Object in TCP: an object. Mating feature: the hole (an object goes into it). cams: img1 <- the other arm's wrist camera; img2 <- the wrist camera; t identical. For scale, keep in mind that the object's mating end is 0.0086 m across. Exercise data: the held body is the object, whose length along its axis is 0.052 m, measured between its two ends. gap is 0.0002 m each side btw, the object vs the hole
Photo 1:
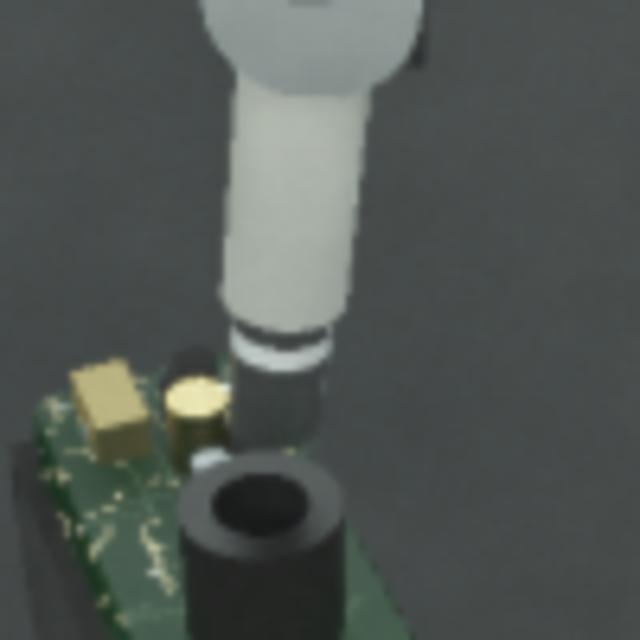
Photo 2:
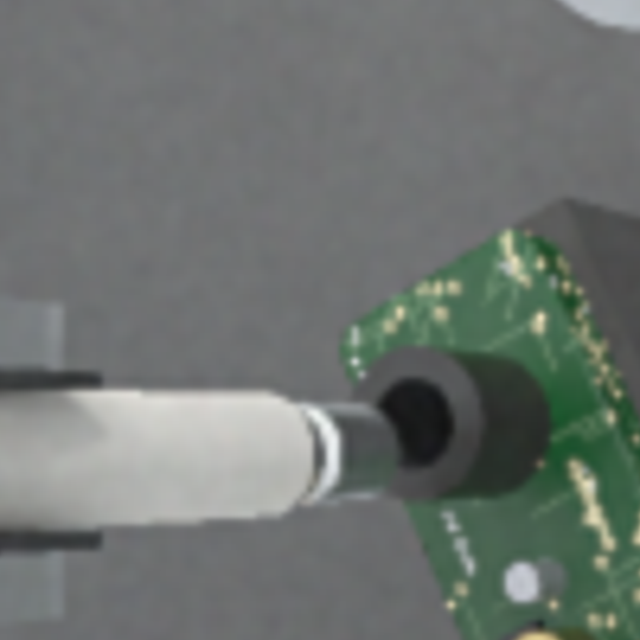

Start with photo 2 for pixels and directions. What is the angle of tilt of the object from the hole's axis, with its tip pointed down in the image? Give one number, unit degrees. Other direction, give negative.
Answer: -1
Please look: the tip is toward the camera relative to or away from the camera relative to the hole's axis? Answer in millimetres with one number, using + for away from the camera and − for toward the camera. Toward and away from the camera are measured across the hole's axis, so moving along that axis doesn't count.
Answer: 0.9
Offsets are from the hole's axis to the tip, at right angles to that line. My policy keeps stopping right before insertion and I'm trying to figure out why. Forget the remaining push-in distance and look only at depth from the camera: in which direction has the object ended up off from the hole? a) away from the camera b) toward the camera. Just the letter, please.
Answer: a
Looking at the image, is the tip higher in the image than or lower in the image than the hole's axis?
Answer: lower
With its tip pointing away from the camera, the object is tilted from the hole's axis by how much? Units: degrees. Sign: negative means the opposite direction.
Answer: -5
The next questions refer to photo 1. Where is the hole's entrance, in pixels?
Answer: (260, 504)
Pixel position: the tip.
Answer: (273, 422)
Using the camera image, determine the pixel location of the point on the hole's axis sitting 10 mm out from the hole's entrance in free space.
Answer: (256, 418)
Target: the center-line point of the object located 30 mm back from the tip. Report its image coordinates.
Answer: (298, 136)
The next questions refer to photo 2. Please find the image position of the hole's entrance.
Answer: (413, 423)
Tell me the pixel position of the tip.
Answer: (363, 453)
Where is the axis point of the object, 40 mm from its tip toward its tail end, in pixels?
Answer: (43, 459)
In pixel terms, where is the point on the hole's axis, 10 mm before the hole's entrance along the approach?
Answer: (357, 421)
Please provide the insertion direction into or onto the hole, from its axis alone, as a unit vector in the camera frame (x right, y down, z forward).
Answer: [0.38, 0.00, 0.92]
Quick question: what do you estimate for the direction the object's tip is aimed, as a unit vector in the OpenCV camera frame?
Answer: [0.47, -0.02, 0.88]
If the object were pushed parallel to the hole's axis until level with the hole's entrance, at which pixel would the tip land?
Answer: (404, 453)
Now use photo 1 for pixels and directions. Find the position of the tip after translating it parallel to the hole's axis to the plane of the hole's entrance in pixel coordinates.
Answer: (275, 484)
